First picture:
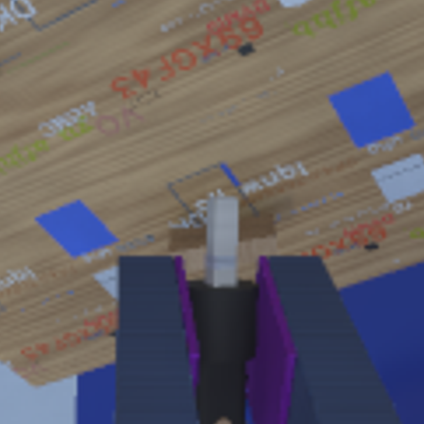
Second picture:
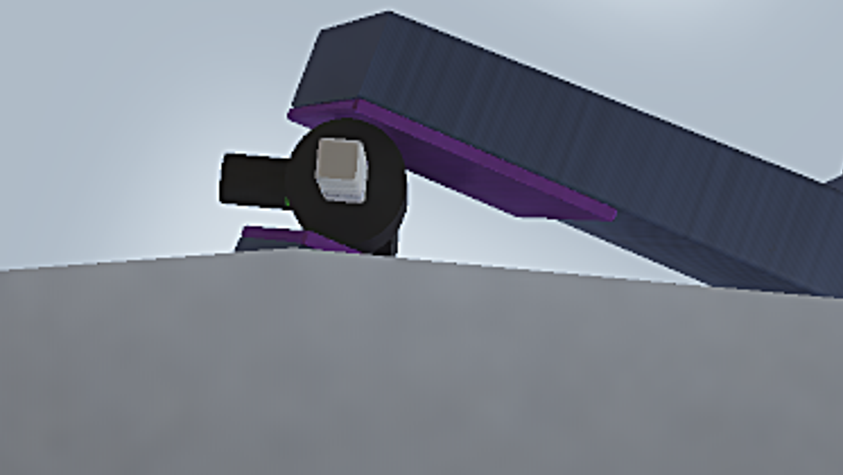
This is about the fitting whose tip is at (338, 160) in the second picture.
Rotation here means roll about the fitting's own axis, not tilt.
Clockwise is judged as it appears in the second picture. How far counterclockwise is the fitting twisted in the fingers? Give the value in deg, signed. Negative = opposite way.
+15
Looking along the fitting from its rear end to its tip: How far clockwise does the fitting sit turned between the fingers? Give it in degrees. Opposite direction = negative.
+15
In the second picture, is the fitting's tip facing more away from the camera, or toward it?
Toward
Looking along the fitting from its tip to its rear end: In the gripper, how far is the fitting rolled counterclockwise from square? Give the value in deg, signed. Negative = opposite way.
+15
